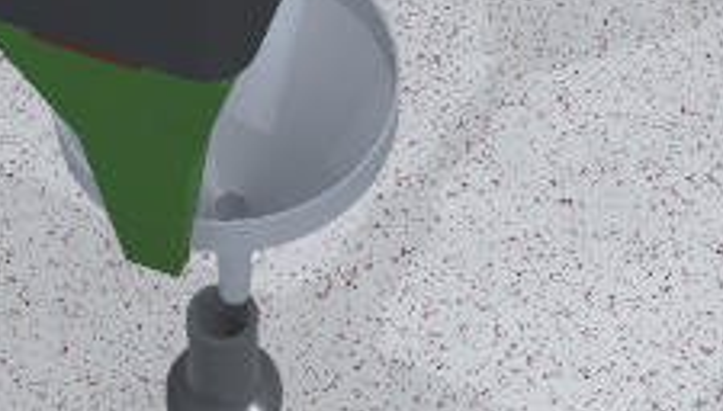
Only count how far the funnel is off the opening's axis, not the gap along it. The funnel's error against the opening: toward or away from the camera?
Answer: Away

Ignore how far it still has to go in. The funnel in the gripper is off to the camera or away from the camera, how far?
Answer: Away from the camera, 3.7 mm.

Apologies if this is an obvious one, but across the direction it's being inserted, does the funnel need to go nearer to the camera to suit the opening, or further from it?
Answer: nearer

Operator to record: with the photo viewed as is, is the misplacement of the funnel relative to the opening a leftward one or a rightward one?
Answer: Rightward

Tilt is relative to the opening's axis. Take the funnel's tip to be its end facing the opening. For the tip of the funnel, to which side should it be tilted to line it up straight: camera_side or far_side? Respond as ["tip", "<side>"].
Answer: ["tip", "camera_side"]
